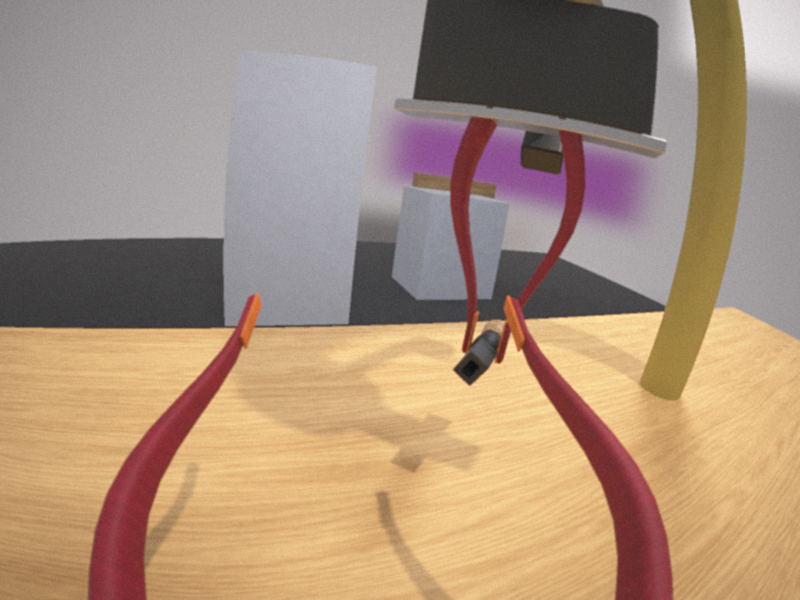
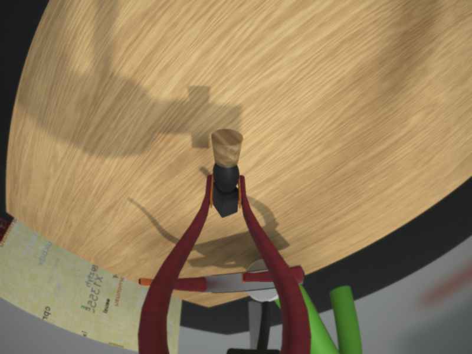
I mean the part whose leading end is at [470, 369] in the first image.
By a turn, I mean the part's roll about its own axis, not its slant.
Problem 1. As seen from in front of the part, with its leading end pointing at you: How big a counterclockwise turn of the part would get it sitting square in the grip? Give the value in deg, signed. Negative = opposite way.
29

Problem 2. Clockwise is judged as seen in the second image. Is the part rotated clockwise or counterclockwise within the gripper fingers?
counterclockwise

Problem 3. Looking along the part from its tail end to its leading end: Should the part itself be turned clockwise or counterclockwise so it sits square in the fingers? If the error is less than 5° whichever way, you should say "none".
clockwise

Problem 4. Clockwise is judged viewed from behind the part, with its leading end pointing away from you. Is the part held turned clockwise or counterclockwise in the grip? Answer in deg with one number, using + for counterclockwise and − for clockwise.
29

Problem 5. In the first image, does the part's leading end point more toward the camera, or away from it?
toward
